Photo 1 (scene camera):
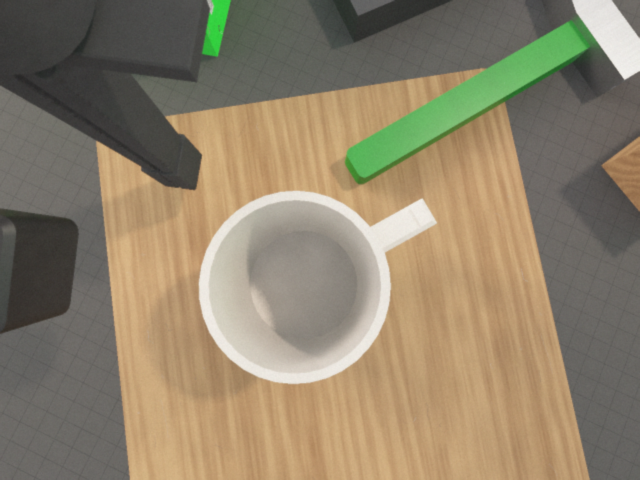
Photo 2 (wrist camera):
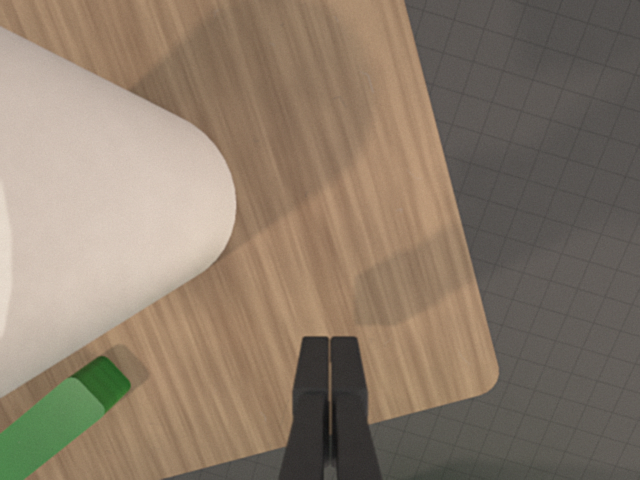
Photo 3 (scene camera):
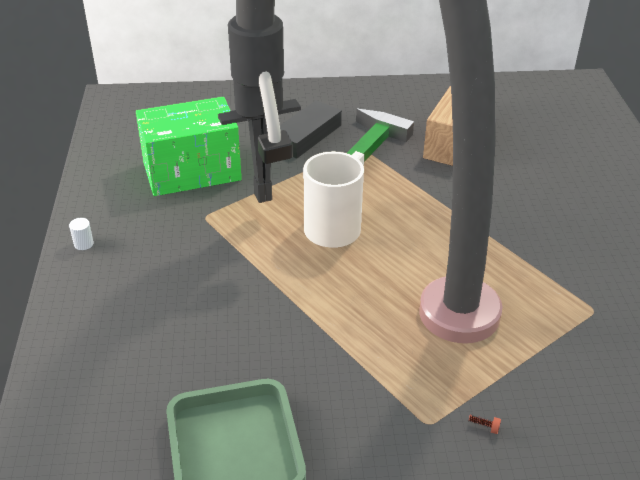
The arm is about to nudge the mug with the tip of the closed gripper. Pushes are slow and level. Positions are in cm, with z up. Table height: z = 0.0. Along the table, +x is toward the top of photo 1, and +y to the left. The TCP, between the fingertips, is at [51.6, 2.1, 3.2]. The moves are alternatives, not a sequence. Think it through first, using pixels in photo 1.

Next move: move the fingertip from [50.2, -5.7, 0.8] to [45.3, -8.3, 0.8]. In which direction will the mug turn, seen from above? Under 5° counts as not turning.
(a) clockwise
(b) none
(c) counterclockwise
Center of mass: [312, 278]
Path: [325, 204] to [368, 285]
Looking along the push, its line passes 2.7 cm left of the center of mass.
Pushing on the left turns it clockwise.
Answer: a

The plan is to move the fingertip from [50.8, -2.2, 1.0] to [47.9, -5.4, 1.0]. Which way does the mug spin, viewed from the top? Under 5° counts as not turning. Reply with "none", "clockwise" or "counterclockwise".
Center of mass: [312, 278]
Path: [267, 194] to [319, 240]
Looking along the push, its line passes 1.9 cm left of the center of mass.
Pushing on the left turns it clockwise.
Answer: clockwise
